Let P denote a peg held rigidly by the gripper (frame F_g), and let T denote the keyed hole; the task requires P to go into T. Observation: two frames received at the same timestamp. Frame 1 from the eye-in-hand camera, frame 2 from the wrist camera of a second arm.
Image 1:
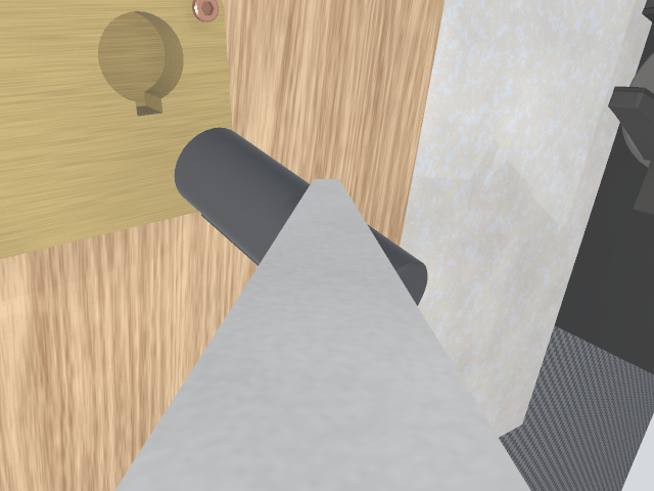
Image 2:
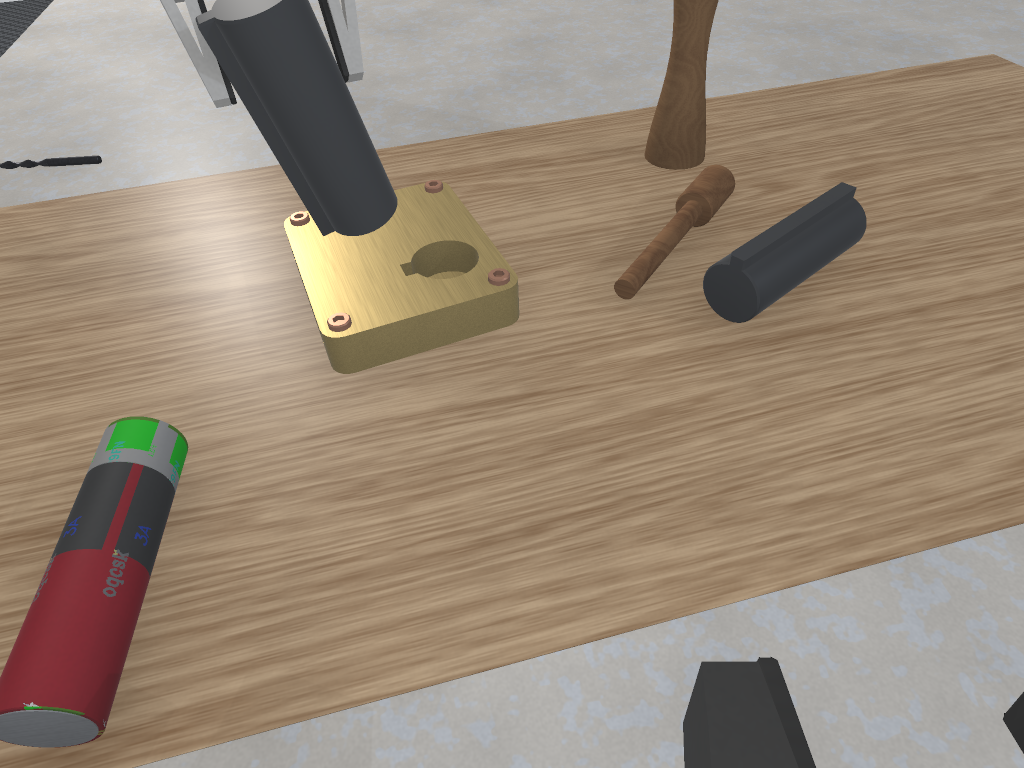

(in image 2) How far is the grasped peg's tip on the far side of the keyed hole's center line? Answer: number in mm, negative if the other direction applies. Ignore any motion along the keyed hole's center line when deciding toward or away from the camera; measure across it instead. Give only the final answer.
-8
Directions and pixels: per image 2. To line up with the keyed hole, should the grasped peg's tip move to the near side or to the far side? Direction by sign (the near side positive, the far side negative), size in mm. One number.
-8
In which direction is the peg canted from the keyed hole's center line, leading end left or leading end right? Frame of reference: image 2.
Right
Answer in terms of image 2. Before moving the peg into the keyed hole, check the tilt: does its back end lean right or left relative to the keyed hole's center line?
Left
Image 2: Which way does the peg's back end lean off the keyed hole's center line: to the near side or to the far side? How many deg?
Near side, 9°
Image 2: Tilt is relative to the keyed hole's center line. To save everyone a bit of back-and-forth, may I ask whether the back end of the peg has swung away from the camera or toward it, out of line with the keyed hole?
Toward
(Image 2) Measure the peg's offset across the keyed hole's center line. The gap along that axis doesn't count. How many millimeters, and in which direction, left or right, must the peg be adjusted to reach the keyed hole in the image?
20 mm, right
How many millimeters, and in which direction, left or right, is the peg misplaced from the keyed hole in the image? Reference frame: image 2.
20 mm, left
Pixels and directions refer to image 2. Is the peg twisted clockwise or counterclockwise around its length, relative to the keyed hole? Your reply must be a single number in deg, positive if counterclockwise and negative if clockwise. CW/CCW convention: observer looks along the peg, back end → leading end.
0
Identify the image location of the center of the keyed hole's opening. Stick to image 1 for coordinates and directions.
(142, 58)
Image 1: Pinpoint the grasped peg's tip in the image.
(210, 165)
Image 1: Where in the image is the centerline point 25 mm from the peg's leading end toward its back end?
(279, 219)
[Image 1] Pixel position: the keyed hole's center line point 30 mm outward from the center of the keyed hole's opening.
(198, 73)
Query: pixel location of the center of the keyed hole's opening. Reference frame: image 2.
(445, 259)
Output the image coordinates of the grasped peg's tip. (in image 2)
(364, 211)
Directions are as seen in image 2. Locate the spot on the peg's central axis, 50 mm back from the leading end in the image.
(269, 26)
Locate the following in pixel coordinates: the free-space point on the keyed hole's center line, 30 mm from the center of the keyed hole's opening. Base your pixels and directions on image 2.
(432, 165)
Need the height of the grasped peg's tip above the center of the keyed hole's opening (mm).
24 mm
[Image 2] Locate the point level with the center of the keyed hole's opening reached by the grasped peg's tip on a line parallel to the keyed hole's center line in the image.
(380, 284)
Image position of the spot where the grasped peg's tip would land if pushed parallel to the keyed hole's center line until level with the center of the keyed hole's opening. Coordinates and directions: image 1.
(168, 143)
